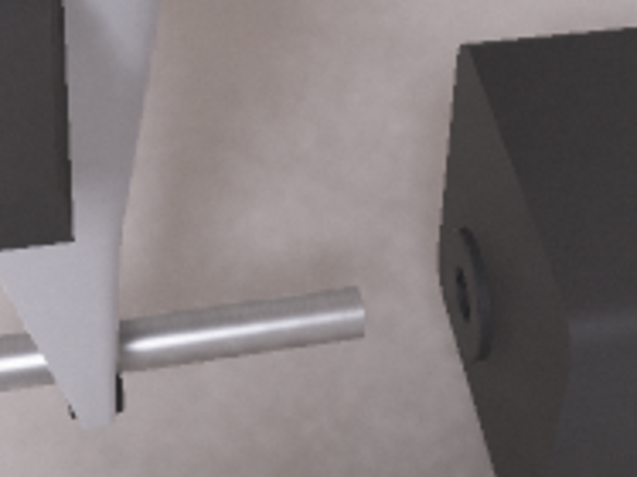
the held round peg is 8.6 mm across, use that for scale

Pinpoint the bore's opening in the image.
[461, 295]
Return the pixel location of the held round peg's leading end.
[360, 311]
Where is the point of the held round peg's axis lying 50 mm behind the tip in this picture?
[35, 358]
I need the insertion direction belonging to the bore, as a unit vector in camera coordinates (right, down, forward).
[0.97, -0.11, 0.23]
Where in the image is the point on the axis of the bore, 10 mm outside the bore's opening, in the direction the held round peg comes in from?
[402, 304]
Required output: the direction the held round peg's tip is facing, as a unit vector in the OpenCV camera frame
[0.97, -0.11, 0.23]
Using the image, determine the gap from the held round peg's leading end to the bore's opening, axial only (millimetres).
16.9 mm
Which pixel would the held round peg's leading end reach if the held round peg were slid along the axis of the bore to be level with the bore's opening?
[462, 296]
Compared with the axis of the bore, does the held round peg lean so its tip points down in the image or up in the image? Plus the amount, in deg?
0°
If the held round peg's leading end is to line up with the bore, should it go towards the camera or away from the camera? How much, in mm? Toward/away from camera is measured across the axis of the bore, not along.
Hard to tell from this view: probably between 9.0 mm towards and 2.0 mm away. A closer look or another angle would help.
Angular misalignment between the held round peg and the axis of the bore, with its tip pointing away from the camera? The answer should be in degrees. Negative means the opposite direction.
0
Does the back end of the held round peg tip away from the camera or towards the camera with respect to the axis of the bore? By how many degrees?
0°
